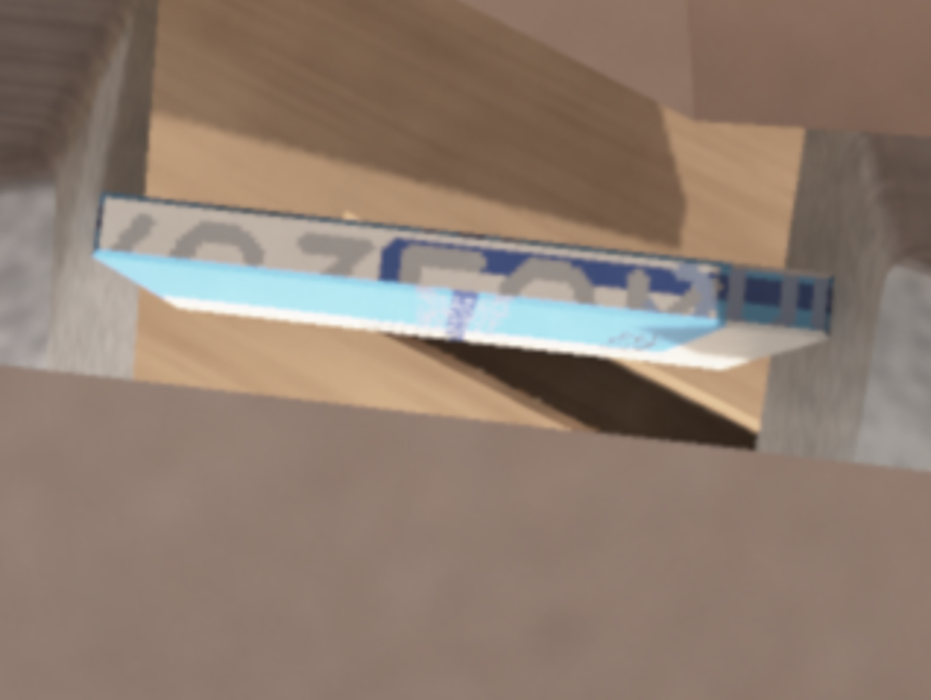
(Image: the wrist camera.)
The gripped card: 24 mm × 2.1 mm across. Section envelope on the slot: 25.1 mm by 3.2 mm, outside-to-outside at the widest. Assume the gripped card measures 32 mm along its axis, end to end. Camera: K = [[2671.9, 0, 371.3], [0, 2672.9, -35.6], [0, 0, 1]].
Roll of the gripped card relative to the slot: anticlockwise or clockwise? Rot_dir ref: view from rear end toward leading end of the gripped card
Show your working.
Across its leading end, its midline runs from [182, 283] to [722, 345]
Matched to the slot, that would run from [211, 191] to [696, 439]
So it's rolled about 20° anticlockwise
=> anticlockwise
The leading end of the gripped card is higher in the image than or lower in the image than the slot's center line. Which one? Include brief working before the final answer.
Leading end at [451, 314], slot at [581, 383]
Gap along the axis ≈ 3.0 mm
Pushed straight in, it lands at [455, 316]
Its miss has a component of 66.8 px toward the top of the picture
Scale that way ≈ 22.4 px/mm
Offset = 66.8 / 22.4 = 3.0 mm
=> higher
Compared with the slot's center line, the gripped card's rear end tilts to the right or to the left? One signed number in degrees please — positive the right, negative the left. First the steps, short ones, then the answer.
Leading end at [451, 314]
30 mm back along its center line: [461, 268]
If it were straight, that would be at [396, 282]
The difference has a component of 64.6 px to the right
At about 30.1 px/mm, that's 64.6 / 30.1 = 2.1 mm
Its rear end leans asin(2.1 / 30) = 4° that way, so its leading end points to the left
=> 4
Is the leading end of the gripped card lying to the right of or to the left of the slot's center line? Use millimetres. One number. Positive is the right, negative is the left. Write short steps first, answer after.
Leading end at [451, 314], slot at [581, 383]
Gap along the axis ≈ 3.0 mm
Pushed straight in, it lands at [455, 316]
Its miss has a component of 125.7 px to the left
Scale that way ≈ 22.19 px/mm
Offset = 125.7 / 22.19 = 5.7 mm
=> -5.7
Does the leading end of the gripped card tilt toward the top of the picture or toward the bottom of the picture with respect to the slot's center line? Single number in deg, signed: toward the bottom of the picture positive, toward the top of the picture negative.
1
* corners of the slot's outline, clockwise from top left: [349, 225], [853, 479], [822, 546], [317, 289]
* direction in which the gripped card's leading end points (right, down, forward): [0.02, 0.18, 0.98]
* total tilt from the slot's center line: 4°
